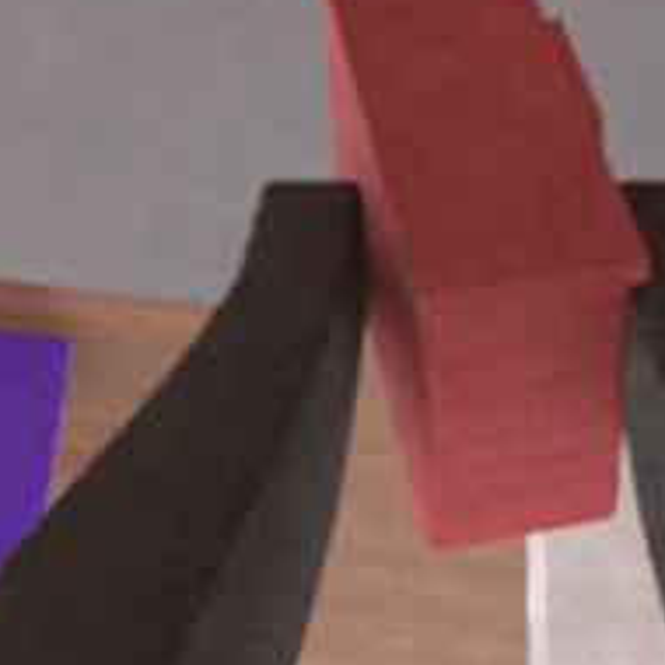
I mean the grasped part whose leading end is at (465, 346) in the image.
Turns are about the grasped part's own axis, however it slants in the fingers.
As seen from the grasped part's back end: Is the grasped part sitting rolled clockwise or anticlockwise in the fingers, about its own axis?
Anticlockwise
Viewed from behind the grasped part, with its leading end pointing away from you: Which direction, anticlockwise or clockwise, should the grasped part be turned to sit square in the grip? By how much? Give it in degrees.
13° clockwise
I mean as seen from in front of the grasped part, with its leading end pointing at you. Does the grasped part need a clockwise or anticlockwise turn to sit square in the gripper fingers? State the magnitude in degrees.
13° anticlockwise
